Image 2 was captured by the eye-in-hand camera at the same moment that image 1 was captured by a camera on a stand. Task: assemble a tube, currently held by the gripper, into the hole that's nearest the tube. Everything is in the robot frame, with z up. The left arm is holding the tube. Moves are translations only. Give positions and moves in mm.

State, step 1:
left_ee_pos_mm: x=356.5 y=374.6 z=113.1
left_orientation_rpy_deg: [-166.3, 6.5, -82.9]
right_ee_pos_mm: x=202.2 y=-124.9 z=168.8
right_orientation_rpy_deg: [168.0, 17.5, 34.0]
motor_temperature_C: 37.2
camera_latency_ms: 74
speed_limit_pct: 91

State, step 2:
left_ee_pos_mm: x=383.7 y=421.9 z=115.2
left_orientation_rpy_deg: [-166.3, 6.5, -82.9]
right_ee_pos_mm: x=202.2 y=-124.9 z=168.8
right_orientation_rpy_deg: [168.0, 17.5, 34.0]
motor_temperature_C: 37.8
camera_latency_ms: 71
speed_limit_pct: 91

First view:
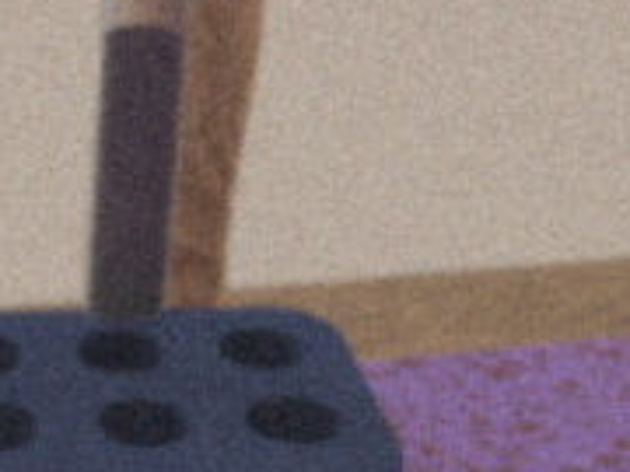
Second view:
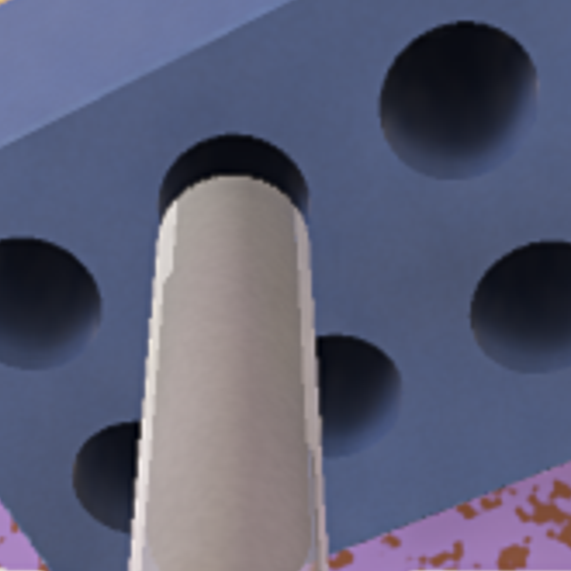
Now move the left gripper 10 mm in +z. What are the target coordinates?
x=383.7 y=421.9 z=125.2
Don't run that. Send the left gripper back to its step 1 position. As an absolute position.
x=356.5 y=374.6 z=113.1
